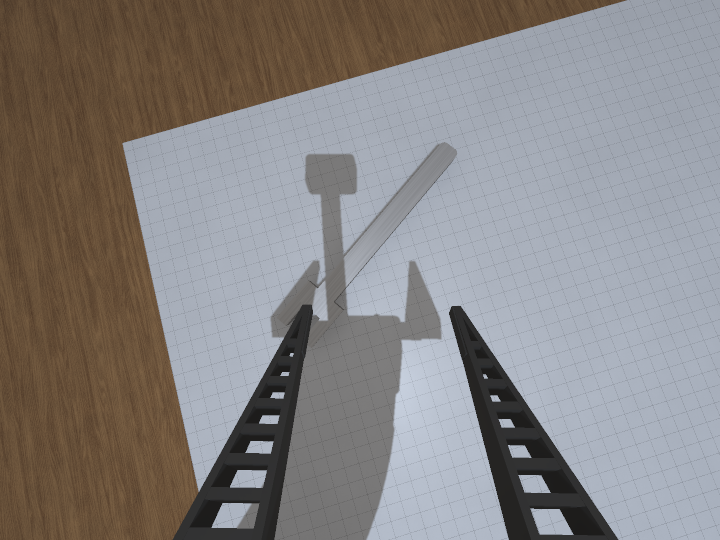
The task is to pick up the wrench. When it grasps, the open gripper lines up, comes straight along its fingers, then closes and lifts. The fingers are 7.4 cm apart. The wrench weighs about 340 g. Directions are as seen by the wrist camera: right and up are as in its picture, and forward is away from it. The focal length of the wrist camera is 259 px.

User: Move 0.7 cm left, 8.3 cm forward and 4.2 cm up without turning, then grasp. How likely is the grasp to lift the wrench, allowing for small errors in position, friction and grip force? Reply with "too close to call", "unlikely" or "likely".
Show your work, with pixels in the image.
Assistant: Open fingertips: (322, 244) and (408, 245)
Their height above the table: 0.7 cm
Way in: clear.
The fingers overlap it by 0.8 cm from their tips.
They meet a corner or a slope.
That's too steep for friction to hold.
Answer: unlikely

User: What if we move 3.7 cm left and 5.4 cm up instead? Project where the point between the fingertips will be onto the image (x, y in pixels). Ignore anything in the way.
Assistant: (311, 208)

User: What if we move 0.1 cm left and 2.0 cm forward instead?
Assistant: (377, 303)
